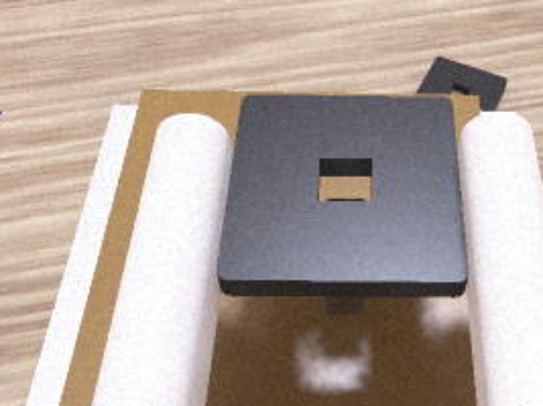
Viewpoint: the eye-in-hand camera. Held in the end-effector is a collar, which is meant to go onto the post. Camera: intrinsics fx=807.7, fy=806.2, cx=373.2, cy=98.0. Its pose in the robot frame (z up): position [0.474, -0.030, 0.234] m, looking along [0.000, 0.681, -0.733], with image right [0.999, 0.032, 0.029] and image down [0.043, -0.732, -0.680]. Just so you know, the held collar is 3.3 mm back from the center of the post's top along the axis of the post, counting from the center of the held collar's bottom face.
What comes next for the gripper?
It's lined up and straight, so push it straight on.
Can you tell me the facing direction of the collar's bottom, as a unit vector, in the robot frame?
[0.01, 0.00, -1.00]
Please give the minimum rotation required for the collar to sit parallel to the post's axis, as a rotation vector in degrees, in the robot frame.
[0, 0, 0]
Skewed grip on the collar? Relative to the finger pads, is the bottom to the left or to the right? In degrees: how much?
left, 2°
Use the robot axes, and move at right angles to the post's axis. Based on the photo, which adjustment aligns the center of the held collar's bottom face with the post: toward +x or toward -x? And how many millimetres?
0 mm
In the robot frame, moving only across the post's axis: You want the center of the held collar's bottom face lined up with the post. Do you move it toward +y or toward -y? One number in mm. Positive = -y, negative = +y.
0
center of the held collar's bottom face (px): (345, 197)
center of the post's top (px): (345, 213)
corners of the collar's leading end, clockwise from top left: (244, 112), (449, 115), (466, 299), (218, 297)
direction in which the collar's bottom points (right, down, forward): [-0.02, 0.68, 0.73]
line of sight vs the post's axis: 35°
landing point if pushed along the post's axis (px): (345, 211)
